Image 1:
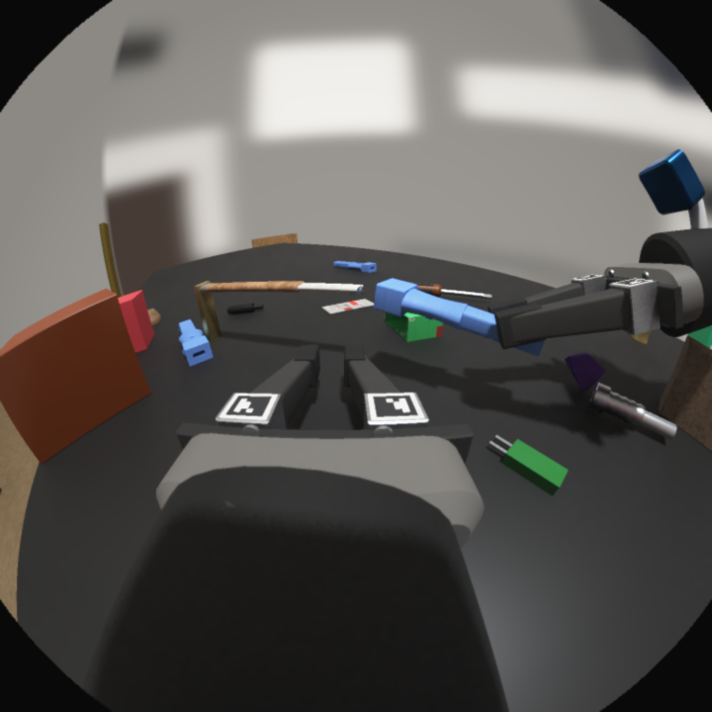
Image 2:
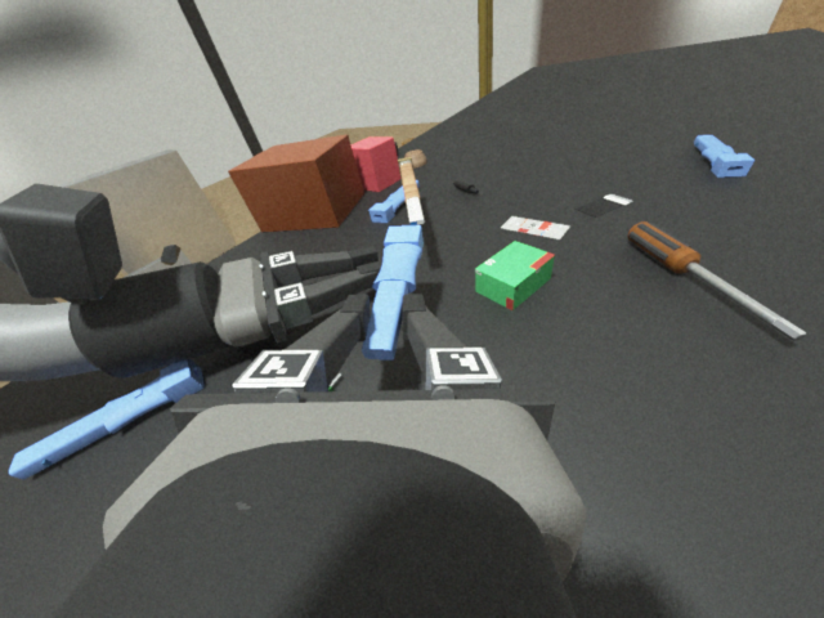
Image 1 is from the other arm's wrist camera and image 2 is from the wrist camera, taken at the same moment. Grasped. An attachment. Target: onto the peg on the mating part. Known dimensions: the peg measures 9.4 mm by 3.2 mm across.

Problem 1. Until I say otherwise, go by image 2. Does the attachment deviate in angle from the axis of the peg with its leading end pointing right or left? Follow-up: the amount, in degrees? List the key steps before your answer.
Leading end at (406, 235)
50 mm back along its center line: (392, 294)
If it were straight, that would be at (412, 283)
The difference has a component of 22.5 px left
At about 1.99 px/mm, that's 22.5 / 1.99 = 11.3 mm
Its back end leans asin(11.3 / 50) = 13° that way, so its leading end points right
=> Right, 13°

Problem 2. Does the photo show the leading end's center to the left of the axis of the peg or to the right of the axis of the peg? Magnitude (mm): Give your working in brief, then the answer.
Leading end at (406, 235), peg at (417, 222)
Gap along the axis ≈ 16.0 mm
Pushed straight on, it lands at (404, 223)
Its miss has a component of 12.2 px left
Scale that way ≈ 1.52 px/mm
Offset = 12.2 / 1.52 = 8.0 mm
=> Left, 8.0 mm

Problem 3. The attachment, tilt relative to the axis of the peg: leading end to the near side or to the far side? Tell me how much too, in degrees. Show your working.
Leading end at (406, 235)
50 mm back along its center line: (392, 294)
If it were straight, that would be at (412, 283)
The difference has a component of 9.9 px to the far side
At about 1.59 px/mm, that's 9.9 / 1.59 = 6.2 mm
Its back end leans asin(6.2 / 50) = 7° that way, so its leading end points to the near side
=> Near side, 7°

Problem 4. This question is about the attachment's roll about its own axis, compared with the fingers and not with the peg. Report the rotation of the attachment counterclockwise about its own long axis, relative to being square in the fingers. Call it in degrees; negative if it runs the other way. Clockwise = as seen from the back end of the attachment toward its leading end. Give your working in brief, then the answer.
Across its leading end, its midline runs from (390, 235) to (422, 234)
Square in the fingers, that would run from (390, 233) to (422, 236)
So it's rolled about 9° counterclockwise
=> 9
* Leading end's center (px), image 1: (383, 292)
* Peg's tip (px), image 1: (359, 288)
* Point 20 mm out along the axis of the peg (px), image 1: (393, 291)
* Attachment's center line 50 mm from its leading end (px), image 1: (473, 320)
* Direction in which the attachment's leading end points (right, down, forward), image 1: [-0.85, -0.33, 0.41]
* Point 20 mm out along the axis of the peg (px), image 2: (419, 237)
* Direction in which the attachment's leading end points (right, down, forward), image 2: [0.13, -0.76, 0.63]
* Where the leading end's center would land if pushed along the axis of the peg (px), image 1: (354, 291)
